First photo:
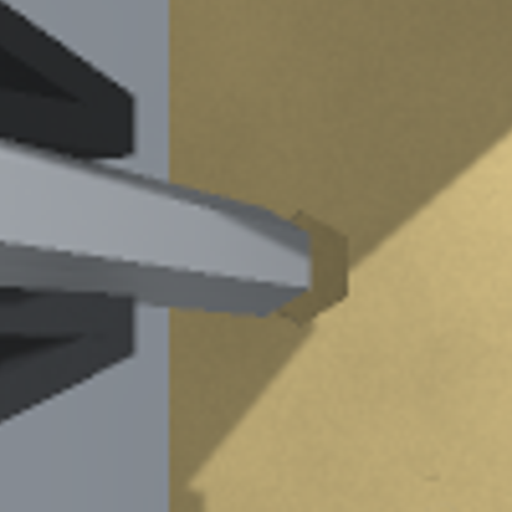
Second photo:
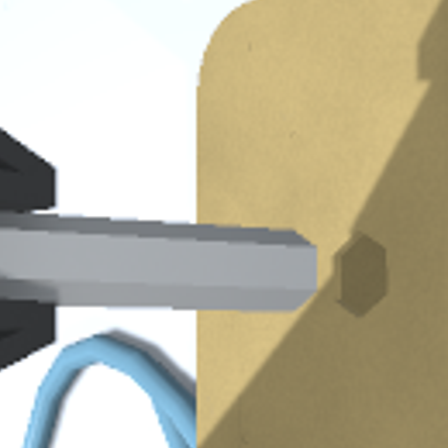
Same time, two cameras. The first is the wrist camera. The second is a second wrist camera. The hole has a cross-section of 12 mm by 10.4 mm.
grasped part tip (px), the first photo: [265, 262]
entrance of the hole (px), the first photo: [301, 268]
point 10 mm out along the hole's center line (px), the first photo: [267, 262]
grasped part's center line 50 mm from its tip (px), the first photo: [20, 217]
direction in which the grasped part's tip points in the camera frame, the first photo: [0.44, 0.01, 0.90]
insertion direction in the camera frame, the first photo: [0.44, 0.01, 0.90]
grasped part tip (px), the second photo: [293, 271]
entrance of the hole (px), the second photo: [358, 274]
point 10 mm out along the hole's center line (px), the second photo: [299, 272]
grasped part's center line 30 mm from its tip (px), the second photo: [91, 261]
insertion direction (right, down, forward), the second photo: [0.90, 0.01, 0.44]
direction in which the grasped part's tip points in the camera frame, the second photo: [0.90, 0.01, 0.44]
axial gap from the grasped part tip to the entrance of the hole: 0.0109 m
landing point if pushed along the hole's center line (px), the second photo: [358, 274]
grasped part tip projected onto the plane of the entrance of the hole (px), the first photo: [301, 269]
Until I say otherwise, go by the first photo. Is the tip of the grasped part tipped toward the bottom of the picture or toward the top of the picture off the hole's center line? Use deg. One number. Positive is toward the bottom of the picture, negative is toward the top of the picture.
0.0
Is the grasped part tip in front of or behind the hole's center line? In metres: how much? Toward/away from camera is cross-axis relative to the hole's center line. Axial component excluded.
in front, 0.0001 m
